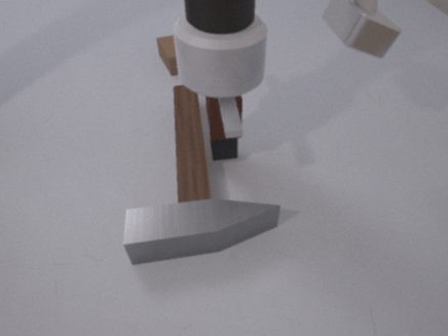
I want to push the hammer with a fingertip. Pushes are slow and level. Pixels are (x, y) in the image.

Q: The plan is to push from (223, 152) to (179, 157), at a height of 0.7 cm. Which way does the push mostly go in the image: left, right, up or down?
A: left

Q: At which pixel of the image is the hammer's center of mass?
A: (191, 218)

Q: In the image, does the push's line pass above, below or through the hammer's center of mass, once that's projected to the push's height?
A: Above it

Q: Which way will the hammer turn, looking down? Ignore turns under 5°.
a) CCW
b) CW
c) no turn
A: a
